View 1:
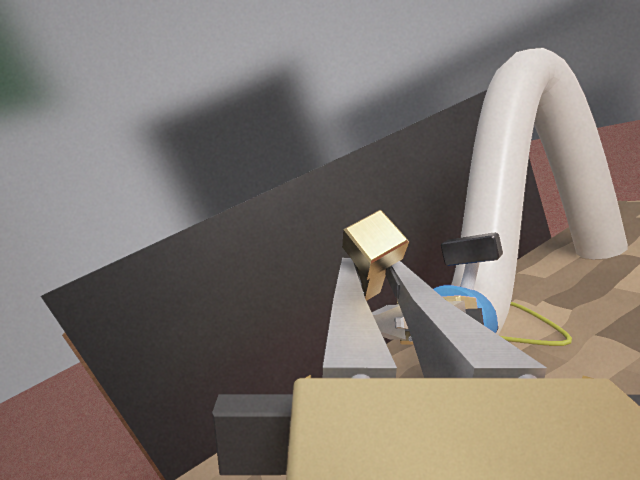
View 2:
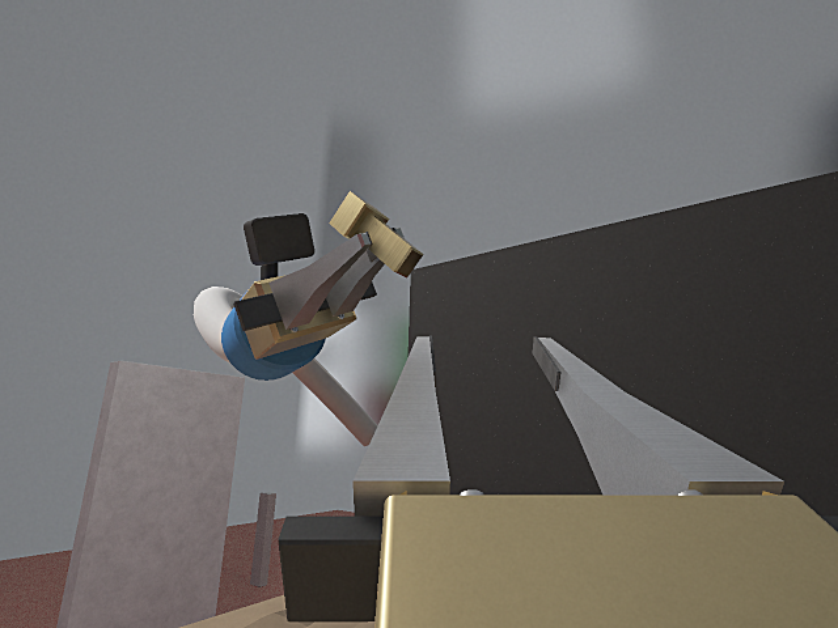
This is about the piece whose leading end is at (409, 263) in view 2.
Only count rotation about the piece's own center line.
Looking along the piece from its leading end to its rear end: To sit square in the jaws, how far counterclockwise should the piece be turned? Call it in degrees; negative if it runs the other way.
31.4
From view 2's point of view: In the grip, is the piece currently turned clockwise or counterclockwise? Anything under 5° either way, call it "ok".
clockwise
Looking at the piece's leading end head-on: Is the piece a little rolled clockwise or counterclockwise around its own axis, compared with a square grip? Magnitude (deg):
clockwise, 31.4°
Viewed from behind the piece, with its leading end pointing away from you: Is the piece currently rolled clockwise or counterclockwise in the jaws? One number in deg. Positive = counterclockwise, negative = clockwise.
31.4
